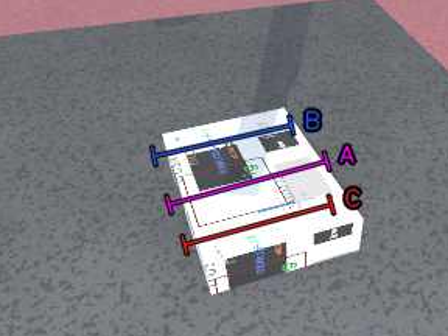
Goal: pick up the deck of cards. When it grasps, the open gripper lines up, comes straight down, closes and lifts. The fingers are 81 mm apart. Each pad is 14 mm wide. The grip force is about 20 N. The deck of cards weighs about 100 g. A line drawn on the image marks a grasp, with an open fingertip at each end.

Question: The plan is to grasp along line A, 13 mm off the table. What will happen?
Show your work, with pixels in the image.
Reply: Open fingertips: [169, 204] and [326, 161]
Way in: clear.
The fingers overlap it by 6 mm from their tips.
Width at the pads: 68 mm
Once gripped, the pads press on it head-on.
Weight: about 100 g
Center of mass: [253, 187], 1 mm horizontally from the middle of where it's gripped
The pads can hold that.
Answer: It's held firmly, and lifts cleanly.
